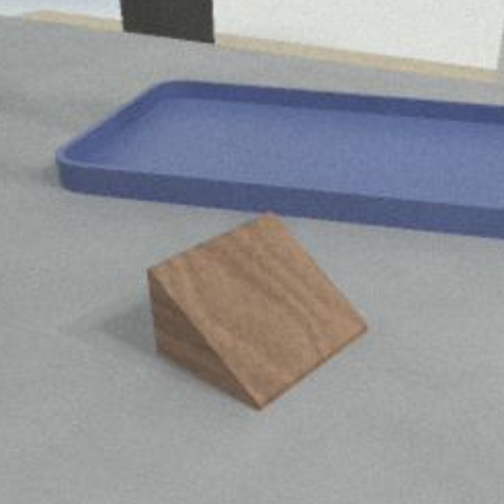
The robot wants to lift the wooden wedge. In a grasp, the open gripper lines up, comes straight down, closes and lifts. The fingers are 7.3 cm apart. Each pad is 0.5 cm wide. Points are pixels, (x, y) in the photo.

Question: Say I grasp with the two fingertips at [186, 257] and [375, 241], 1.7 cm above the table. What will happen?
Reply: It slips out as the fingers close.
